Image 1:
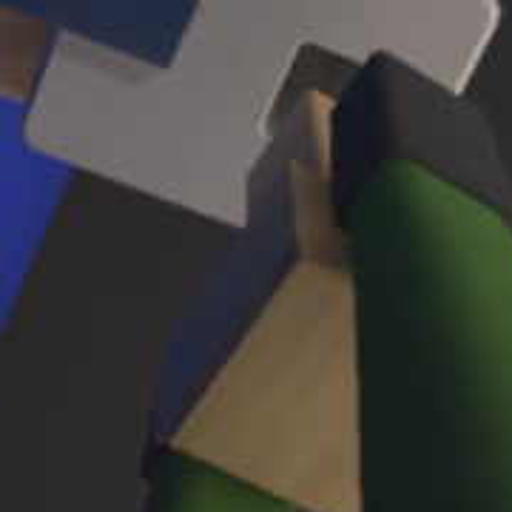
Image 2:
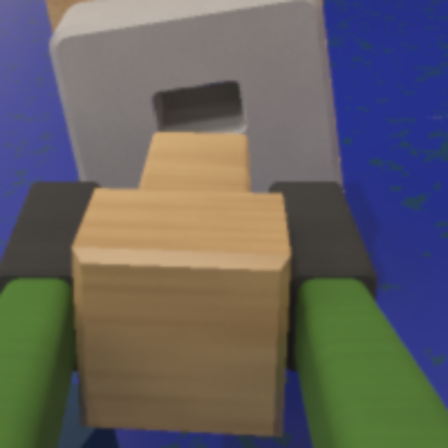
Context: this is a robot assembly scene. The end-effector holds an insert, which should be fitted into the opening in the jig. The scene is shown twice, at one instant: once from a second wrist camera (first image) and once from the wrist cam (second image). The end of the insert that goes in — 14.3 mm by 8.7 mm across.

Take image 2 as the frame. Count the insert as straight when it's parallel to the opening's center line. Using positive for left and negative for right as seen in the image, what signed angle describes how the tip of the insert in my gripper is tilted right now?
-4°

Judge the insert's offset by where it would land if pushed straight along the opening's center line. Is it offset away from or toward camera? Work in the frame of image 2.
Away

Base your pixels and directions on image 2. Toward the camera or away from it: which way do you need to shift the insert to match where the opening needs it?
Toward

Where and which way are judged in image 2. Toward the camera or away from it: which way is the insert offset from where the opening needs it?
Away

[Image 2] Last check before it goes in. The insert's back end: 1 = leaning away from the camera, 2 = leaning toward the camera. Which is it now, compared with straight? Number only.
2

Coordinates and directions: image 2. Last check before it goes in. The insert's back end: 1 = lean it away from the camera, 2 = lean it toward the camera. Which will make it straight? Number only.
1

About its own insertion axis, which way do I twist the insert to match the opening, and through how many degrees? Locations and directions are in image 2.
Counterclockwise, through 10 degrees.
